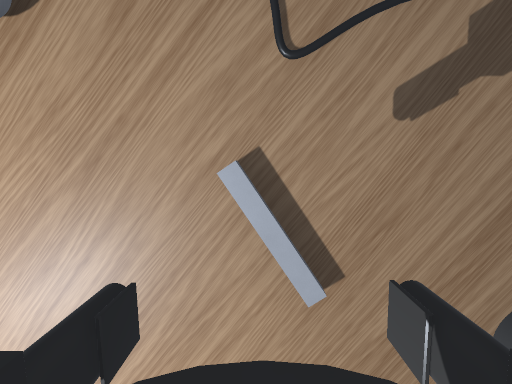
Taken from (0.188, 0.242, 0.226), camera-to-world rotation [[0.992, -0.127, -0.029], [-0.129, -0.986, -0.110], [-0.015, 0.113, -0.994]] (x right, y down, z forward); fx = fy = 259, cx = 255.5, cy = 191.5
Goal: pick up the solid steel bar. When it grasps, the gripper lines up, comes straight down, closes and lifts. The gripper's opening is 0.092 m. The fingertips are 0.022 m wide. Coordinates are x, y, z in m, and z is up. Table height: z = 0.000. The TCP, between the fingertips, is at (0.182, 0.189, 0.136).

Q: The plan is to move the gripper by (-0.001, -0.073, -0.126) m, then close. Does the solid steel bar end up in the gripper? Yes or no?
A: No

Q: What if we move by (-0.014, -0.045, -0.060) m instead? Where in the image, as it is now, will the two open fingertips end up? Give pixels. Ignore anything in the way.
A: (174, 325) and (322, 324)

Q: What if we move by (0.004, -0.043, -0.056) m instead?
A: (201, 324) and (354, 323)
